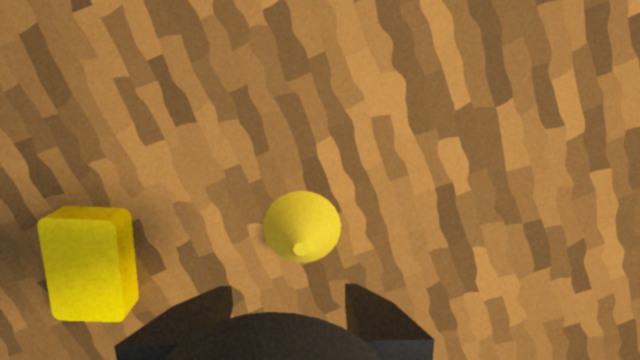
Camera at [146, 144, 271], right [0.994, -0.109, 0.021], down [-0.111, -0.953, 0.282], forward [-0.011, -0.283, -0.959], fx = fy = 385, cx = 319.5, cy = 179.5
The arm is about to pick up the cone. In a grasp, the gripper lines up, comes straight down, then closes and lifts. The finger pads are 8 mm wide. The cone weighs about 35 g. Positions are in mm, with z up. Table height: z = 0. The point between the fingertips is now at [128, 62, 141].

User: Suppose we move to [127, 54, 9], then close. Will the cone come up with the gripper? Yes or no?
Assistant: No

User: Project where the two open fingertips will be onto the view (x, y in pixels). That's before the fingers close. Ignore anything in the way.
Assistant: [269, 200] and [329, 199]

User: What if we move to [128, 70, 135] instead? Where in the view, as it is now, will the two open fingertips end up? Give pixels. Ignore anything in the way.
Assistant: [231, 270] and [341, 268]

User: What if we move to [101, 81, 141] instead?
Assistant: [149, 259] and [266, 257]

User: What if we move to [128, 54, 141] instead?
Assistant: [235, 313] and [346, 311]

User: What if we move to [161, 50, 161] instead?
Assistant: [322, 349] and [447, 346]

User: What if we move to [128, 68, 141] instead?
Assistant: [228, 282] and [341, 280]

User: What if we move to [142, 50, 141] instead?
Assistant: [272, 319] and [382, 317]

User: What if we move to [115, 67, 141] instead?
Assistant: [194, 288] and [308, 286]
